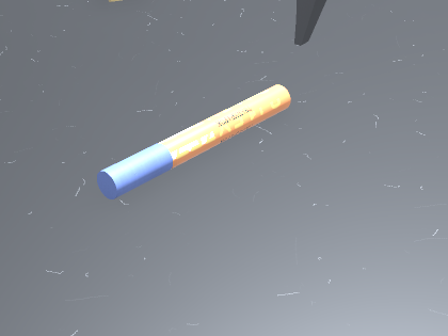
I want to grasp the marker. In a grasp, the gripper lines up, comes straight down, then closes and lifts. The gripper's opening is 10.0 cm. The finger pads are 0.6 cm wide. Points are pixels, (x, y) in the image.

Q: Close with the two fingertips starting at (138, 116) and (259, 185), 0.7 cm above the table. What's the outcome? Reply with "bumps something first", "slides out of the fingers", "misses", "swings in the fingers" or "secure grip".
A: secure grip
